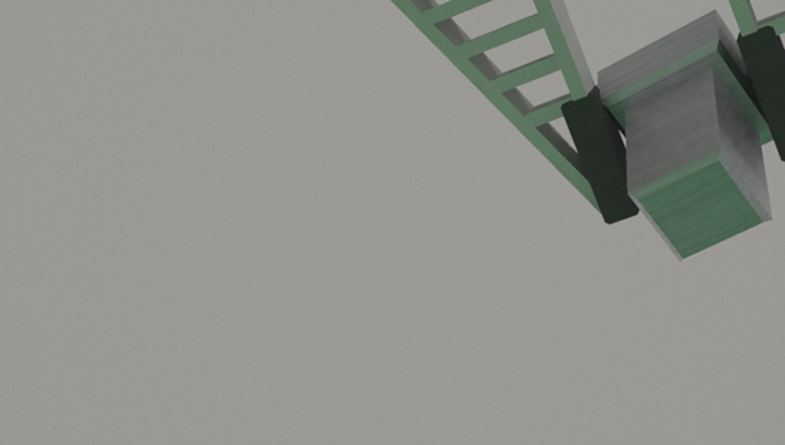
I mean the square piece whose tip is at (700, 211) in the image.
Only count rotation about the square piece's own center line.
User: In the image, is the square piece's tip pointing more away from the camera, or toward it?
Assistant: Toward
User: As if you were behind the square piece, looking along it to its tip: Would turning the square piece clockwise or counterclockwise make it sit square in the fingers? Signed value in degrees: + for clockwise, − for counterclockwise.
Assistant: -10
